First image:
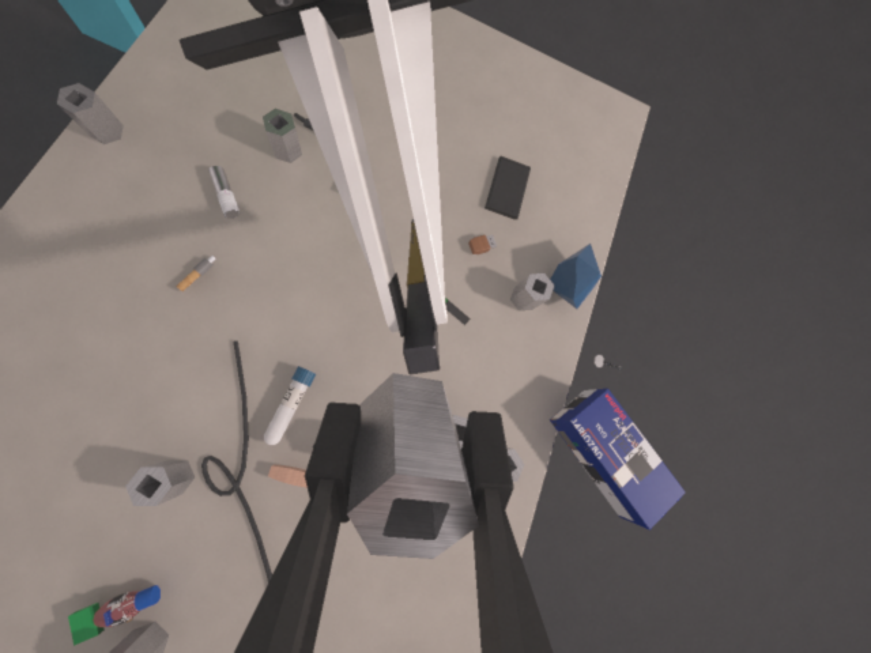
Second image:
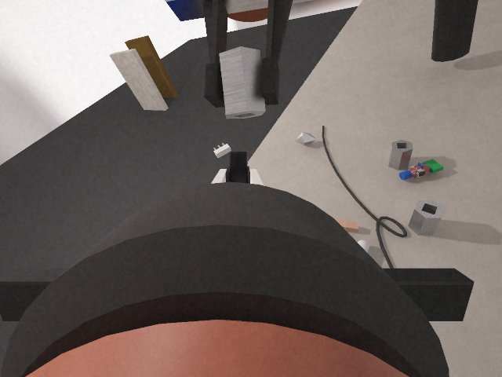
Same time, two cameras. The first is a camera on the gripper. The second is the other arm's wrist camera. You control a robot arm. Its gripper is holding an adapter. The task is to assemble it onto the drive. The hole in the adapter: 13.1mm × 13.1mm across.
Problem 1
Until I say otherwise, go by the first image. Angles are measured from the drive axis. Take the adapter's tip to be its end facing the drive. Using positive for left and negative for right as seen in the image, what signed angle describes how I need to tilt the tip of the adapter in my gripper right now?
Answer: -5°
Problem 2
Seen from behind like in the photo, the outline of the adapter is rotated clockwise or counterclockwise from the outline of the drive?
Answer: clockwise
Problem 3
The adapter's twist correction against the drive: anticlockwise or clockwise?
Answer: The twist correction is anticlockwise.
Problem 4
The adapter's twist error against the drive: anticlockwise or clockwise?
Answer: The twist error is clockwise.
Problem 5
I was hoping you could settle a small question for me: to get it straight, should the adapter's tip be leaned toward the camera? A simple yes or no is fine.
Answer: Yes
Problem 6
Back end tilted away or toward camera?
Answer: toward
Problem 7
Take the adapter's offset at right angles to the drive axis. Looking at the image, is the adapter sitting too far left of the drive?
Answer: Yes
